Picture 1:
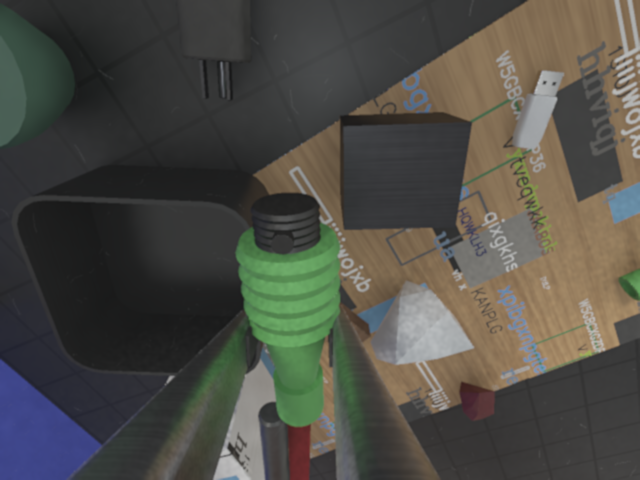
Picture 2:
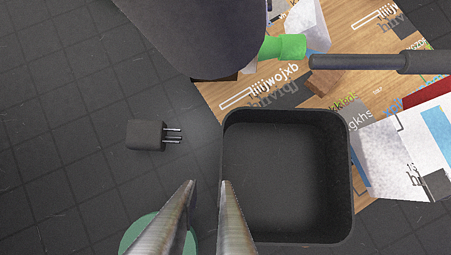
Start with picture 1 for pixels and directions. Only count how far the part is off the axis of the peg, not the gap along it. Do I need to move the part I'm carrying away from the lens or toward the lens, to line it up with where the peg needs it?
I need to move it away from the lens.
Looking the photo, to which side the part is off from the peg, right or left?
Right
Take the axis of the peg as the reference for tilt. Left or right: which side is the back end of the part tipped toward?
Left
